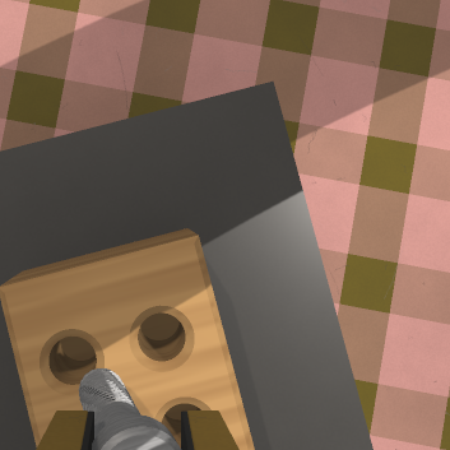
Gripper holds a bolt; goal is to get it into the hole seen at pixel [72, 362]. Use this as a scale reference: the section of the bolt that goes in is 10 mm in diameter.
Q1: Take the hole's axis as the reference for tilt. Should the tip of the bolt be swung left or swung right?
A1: It should be swung right.
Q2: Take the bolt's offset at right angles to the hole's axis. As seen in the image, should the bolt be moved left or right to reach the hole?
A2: Left
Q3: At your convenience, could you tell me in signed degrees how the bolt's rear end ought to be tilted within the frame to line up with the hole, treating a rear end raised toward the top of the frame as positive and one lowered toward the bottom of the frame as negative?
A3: +3°
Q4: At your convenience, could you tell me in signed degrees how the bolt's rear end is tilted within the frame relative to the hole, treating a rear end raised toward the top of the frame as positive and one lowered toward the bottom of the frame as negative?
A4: -3°
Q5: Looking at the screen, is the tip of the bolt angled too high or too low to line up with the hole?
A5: Too high
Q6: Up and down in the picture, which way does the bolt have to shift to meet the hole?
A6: Up
